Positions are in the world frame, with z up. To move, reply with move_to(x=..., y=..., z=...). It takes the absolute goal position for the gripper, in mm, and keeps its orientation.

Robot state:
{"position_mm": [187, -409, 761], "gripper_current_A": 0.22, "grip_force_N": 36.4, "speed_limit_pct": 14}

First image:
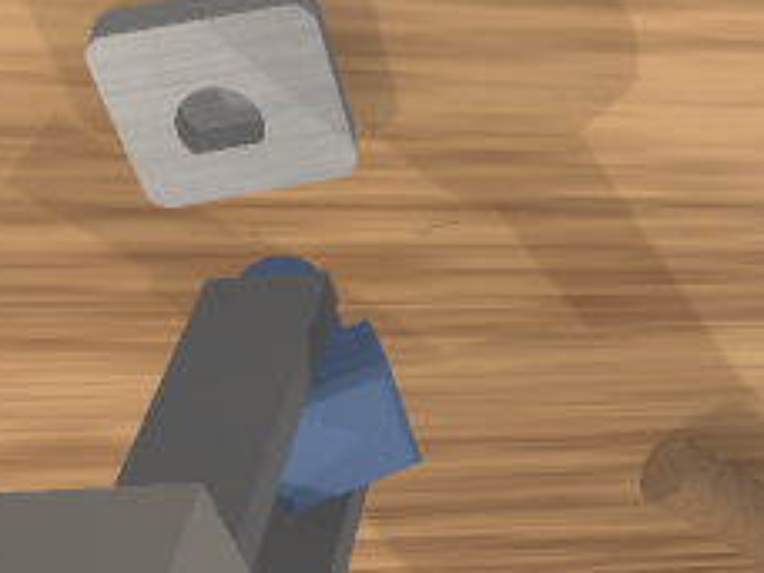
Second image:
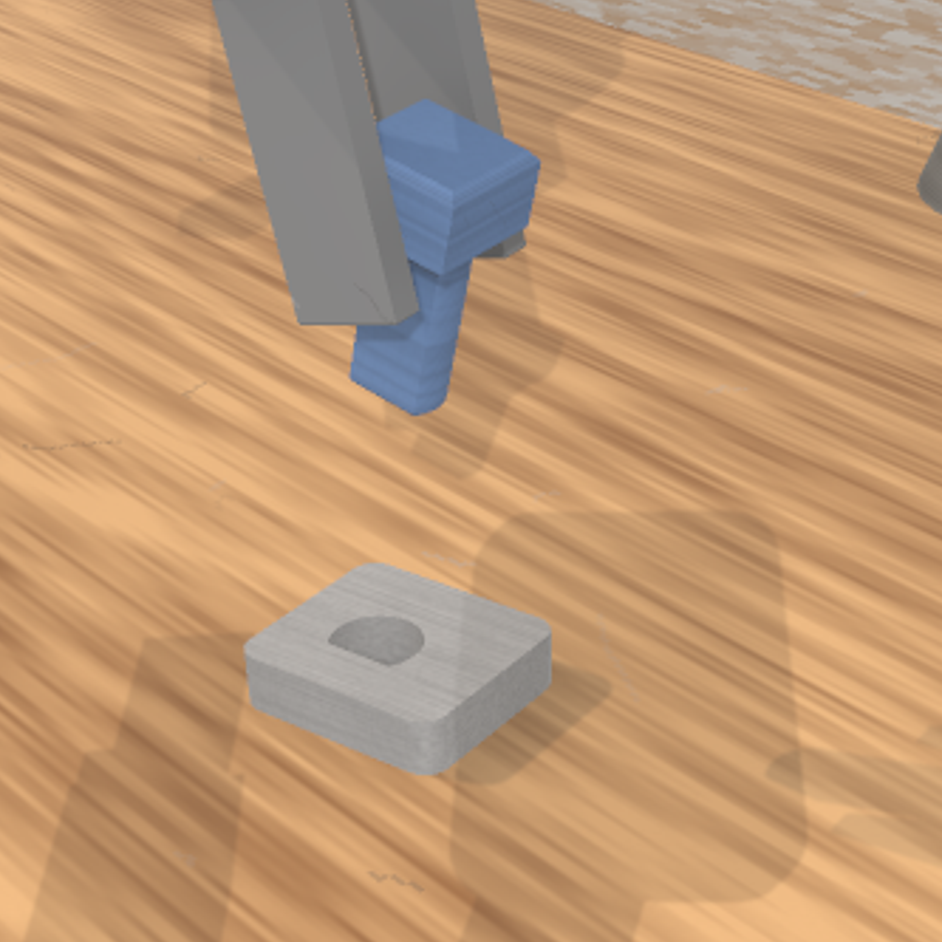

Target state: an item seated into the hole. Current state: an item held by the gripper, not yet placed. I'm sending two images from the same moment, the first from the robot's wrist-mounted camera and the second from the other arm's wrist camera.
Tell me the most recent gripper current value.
0.22 A

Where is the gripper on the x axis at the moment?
187 mm
